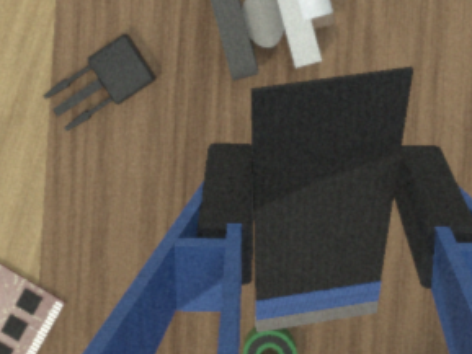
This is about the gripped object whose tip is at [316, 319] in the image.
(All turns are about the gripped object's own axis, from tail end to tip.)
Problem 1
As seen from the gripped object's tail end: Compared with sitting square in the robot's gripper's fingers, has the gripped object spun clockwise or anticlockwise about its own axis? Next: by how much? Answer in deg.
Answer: anticlockwise, 10.7°
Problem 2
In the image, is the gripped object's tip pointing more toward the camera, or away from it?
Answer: away
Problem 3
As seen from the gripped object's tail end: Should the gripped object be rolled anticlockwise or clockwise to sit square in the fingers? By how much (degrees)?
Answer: clockwise, 10.7°
